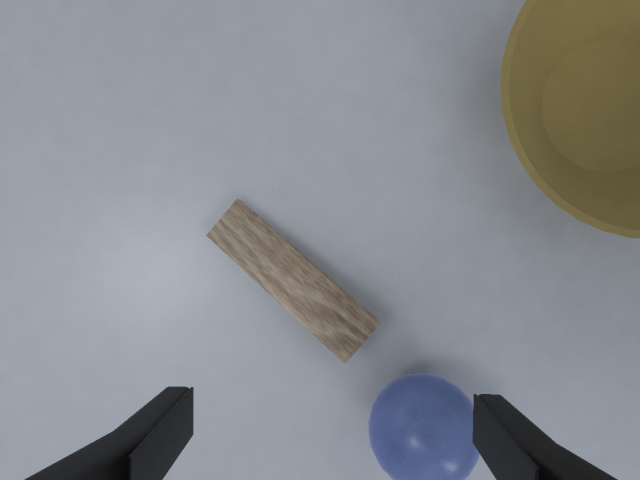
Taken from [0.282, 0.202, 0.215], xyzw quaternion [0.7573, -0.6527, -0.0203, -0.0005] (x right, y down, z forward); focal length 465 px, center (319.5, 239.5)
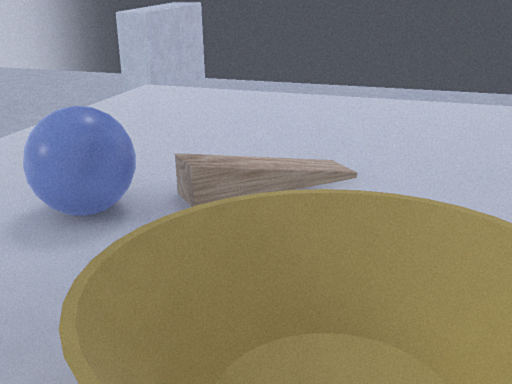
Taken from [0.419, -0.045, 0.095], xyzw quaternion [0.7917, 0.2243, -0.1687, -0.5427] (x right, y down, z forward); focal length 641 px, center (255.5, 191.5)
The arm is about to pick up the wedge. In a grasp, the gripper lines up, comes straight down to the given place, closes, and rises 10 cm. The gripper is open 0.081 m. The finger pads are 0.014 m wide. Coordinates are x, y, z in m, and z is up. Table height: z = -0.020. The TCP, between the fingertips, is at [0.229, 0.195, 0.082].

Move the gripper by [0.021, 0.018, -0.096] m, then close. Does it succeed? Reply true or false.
true

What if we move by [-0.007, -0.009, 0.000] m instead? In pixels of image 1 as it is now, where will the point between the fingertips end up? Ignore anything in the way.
[358, 443]

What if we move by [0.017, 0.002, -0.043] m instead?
[333, 325]

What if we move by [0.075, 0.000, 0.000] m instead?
[370, 157]

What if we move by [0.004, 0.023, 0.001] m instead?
[256, 390]

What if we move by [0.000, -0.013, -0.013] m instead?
[373, 404]

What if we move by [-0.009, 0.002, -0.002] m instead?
[320, 439]

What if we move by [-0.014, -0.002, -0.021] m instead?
[331, 431]

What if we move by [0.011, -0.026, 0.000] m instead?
[428, 392]
